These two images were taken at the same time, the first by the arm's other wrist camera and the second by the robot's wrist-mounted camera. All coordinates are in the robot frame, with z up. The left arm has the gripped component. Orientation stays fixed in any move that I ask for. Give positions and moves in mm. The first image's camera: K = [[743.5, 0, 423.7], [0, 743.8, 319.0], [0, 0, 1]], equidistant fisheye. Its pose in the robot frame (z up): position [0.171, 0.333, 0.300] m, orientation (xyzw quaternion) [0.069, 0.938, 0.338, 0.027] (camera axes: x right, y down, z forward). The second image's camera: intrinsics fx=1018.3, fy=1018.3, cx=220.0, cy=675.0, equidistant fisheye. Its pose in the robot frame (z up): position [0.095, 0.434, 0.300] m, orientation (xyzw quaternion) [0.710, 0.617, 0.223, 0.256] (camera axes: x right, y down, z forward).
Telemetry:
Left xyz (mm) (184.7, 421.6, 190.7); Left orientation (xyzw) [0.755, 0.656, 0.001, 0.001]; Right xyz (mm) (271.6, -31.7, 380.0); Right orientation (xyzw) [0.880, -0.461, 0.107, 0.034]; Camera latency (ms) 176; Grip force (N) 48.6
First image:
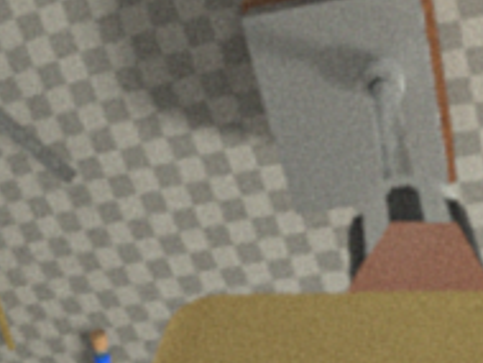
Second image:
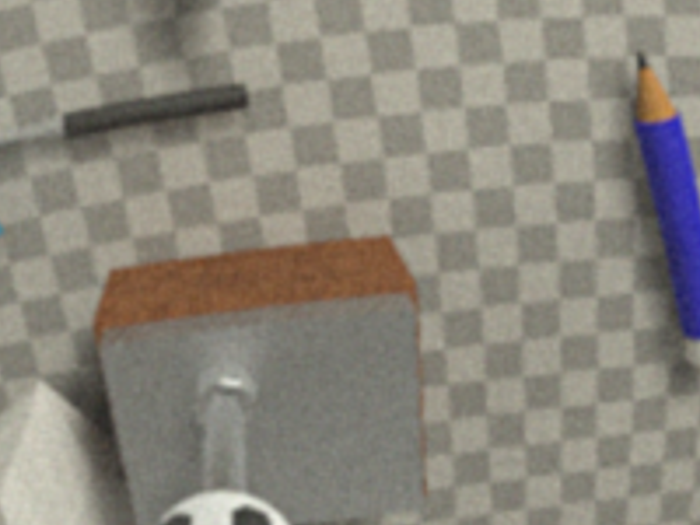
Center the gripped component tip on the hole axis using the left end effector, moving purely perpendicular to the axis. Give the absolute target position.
(185.8, 421.6, 190.7)
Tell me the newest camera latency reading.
176 ms
